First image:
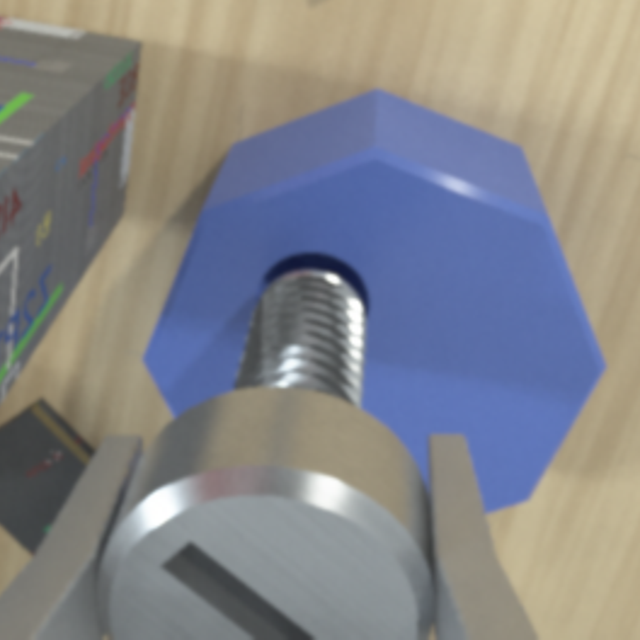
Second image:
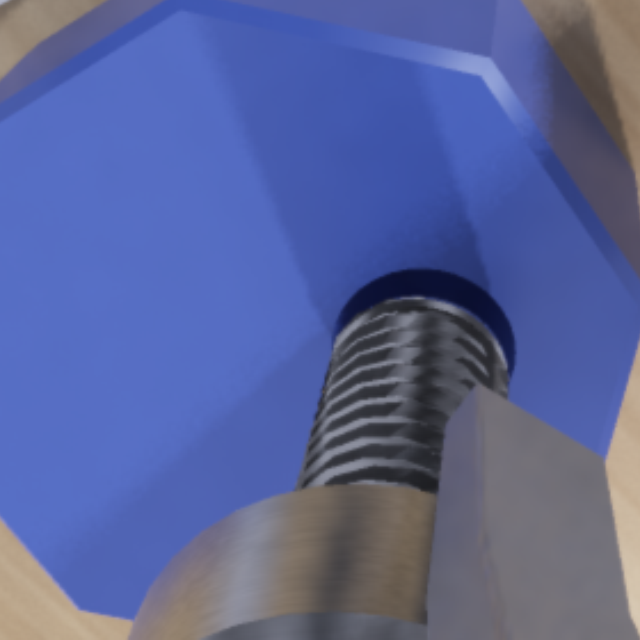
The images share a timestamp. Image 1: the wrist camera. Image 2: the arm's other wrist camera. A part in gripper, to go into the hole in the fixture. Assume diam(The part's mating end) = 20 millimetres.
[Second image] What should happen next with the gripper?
It's lined up and straight, so slide it straight in.
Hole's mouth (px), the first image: [312, 303]
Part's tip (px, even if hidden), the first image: [310, 317]
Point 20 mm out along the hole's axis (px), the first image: [301, 372]
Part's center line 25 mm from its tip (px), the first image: [295, 413]
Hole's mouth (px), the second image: [423, 351]
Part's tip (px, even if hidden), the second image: [419, 372]
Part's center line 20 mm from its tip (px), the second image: [400, 492]
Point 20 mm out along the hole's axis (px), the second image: [405, 464]
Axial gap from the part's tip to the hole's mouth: 4 mm
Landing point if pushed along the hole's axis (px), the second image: [423, 350]
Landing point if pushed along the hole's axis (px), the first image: [312, 303]
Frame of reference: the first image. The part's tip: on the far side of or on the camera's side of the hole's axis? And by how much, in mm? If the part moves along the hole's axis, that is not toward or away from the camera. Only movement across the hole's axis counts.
0 mm
